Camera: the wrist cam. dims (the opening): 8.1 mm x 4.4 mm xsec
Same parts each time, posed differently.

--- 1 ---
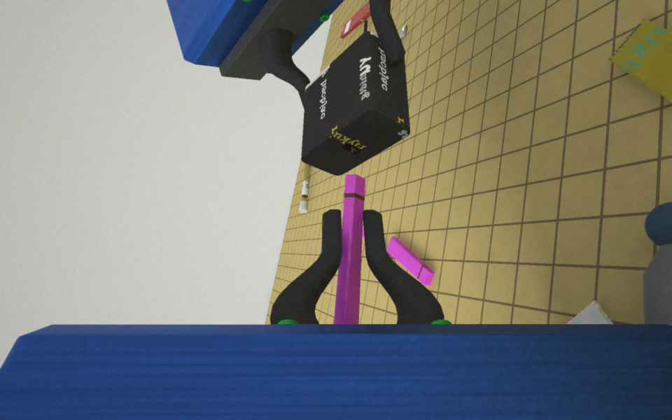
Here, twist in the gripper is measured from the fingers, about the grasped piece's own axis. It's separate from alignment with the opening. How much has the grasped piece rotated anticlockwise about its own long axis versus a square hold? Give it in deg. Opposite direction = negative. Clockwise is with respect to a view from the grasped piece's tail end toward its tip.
31

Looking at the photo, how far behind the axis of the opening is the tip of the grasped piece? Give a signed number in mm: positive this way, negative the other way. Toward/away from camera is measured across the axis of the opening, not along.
-1.5

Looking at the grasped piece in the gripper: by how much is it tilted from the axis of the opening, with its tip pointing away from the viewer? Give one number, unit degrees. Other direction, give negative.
-16

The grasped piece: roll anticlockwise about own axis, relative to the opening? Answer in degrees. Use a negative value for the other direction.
-22

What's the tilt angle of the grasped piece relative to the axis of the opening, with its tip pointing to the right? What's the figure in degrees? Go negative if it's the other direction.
4

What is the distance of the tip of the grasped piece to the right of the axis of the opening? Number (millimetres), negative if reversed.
1.3
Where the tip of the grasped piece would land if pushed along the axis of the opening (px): (355, 146)
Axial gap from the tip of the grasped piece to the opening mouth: 12.6 mm

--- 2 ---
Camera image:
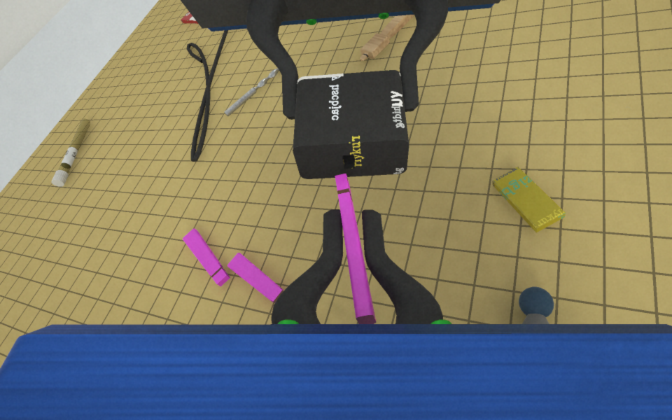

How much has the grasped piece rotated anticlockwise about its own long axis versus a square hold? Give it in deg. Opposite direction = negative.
12

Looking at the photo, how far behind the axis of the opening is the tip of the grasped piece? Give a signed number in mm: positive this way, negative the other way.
1.6

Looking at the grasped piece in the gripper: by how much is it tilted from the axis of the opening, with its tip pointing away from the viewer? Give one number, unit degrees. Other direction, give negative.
1

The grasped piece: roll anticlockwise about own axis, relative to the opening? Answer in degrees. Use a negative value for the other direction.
6

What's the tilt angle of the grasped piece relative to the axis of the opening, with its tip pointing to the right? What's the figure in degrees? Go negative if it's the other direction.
-7

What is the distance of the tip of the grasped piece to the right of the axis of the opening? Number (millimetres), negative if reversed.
-2.6
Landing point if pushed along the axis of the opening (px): (342, 164)
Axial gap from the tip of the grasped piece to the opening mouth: 7.0 mm

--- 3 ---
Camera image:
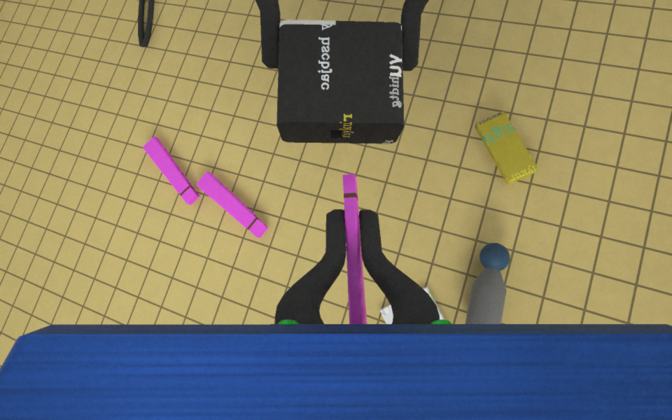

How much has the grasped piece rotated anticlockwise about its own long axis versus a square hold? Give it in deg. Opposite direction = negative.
10

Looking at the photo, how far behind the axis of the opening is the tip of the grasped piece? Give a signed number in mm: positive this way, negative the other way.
6.4

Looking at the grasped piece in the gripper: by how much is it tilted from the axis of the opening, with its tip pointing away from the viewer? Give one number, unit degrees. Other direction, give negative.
0

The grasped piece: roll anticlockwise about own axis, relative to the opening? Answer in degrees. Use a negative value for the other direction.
10

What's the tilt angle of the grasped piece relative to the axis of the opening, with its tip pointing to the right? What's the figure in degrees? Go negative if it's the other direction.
-3

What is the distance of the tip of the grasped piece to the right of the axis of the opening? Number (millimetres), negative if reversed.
4.4
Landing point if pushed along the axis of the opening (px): (349, 140)
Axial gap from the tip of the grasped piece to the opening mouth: 13.4 mm

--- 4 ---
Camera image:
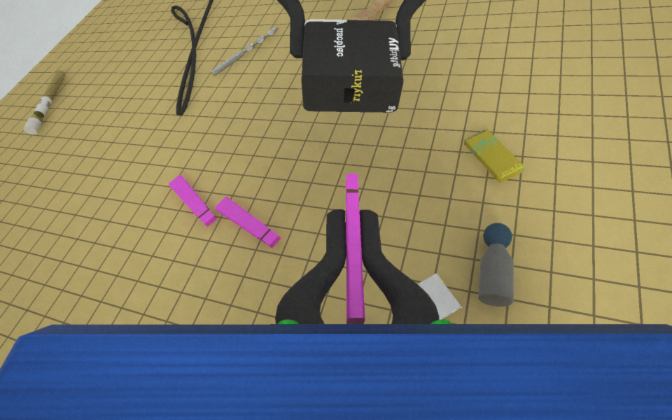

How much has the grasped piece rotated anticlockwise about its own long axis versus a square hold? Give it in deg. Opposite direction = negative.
0

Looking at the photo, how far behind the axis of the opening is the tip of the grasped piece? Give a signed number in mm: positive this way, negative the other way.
0.0

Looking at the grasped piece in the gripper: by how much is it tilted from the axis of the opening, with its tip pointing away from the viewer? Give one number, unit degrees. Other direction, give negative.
0

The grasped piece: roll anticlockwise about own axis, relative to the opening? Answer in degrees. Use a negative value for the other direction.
0

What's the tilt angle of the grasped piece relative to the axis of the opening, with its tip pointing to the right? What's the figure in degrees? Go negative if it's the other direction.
0

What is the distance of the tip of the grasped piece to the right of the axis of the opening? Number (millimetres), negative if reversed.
0.0
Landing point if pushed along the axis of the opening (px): (349, 95)
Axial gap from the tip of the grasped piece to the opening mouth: 42.8 mm

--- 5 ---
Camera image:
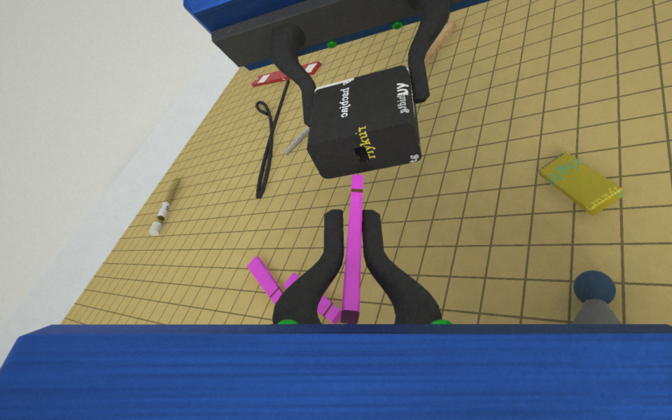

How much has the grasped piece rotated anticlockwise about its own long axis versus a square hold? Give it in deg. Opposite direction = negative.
0

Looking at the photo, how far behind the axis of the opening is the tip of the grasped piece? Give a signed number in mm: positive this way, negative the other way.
1.6

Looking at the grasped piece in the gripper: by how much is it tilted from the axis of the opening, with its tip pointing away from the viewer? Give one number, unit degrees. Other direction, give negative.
-2

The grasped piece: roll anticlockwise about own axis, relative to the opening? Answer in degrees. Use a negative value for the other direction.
-20

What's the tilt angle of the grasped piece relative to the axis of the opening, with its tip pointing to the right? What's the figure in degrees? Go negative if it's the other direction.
1

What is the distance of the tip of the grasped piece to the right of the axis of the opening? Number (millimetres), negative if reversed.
-1.7
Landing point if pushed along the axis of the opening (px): (357, 157)
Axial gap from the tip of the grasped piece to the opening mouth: 12.3 mm

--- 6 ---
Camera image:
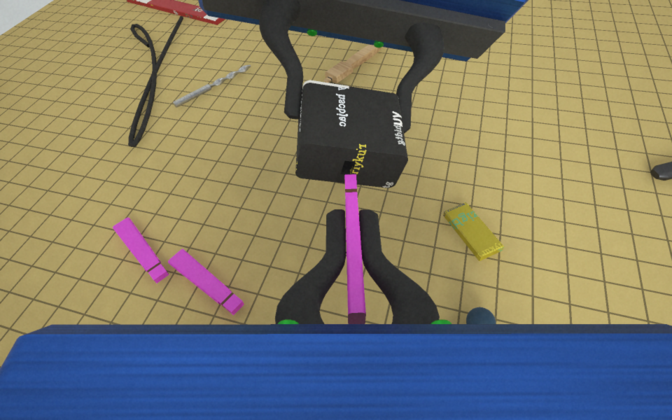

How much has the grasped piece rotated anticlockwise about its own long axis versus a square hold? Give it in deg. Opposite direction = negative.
3

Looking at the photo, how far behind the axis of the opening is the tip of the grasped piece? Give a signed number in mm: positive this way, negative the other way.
-3.5

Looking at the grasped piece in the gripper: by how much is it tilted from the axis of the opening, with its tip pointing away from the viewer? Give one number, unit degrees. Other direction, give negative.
0

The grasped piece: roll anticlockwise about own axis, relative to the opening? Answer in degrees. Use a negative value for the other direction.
13

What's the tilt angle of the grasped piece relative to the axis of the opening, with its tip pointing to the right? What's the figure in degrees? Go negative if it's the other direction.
0

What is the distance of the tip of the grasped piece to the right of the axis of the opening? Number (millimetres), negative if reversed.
0.7
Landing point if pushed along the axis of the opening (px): (349, 162)
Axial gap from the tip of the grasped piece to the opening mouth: 9.1 mm

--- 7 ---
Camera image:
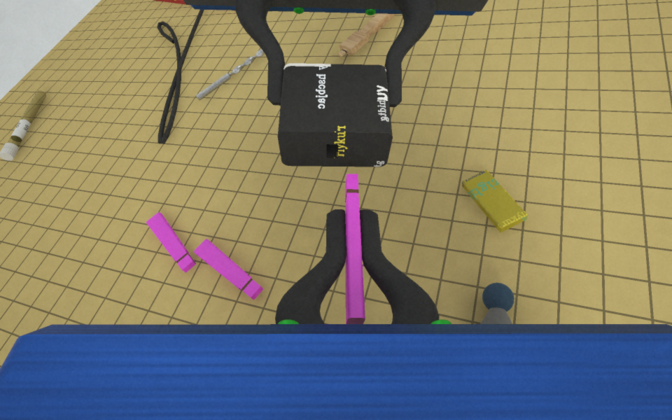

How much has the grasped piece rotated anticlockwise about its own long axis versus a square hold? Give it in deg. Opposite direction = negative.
-2

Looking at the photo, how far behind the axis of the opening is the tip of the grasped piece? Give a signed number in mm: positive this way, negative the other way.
2.1

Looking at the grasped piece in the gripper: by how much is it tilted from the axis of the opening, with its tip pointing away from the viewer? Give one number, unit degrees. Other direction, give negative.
0

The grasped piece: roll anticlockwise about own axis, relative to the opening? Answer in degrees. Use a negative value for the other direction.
-2

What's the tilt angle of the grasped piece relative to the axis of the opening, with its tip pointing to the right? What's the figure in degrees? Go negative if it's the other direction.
0

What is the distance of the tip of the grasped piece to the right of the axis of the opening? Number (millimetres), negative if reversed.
6.9
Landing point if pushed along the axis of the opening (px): (350, 154)
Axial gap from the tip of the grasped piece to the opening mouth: 11.6 mm

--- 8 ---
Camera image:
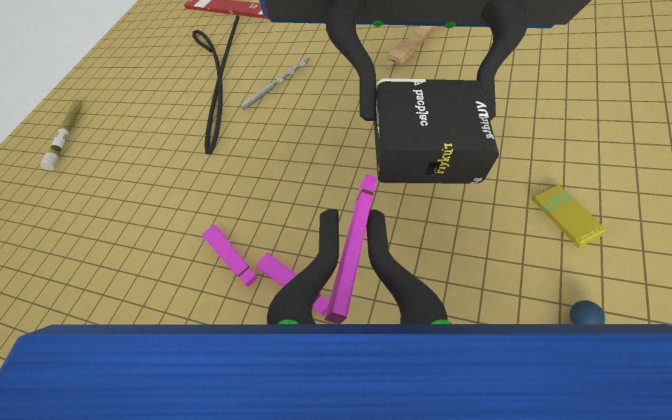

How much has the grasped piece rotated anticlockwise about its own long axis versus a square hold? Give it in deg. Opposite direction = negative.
-12

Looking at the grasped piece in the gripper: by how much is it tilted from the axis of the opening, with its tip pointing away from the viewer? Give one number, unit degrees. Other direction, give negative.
3

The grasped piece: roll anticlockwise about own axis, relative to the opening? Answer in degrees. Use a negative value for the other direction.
-12

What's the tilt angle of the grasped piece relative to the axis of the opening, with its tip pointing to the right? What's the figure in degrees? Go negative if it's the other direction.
13

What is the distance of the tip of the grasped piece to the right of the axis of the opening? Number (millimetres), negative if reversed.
-23.7
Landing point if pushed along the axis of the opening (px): (368, 171)
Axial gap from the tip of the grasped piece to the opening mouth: 4.3 mm
